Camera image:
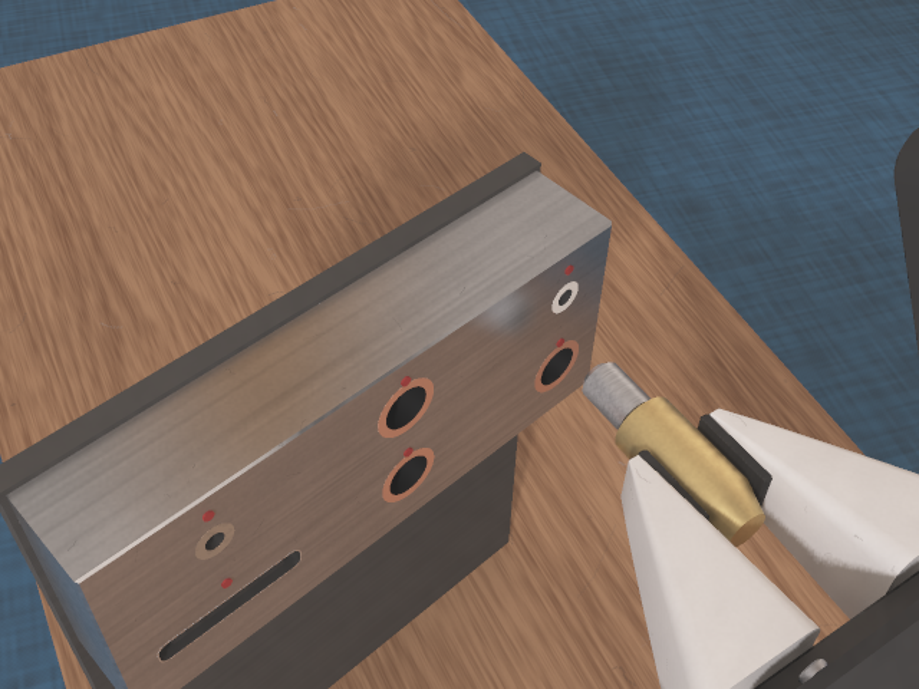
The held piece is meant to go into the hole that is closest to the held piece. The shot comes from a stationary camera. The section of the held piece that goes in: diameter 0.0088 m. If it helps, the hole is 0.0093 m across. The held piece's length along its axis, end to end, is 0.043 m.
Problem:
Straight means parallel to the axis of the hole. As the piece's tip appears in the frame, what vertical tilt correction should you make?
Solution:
Tip tilted down

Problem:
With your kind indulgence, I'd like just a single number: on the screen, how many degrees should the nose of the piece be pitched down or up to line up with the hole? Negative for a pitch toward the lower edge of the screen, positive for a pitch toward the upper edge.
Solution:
-7°

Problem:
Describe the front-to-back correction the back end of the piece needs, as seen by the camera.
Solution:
Leaning away from the camera

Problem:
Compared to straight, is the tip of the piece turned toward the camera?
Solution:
No

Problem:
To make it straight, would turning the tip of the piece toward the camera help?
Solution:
Yes

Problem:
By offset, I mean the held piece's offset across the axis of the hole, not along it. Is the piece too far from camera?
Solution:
No

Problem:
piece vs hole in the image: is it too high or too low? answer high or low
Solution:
high

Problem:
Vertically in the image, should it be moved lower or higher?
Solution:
Lower

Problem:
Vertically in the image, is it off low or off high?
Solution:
High
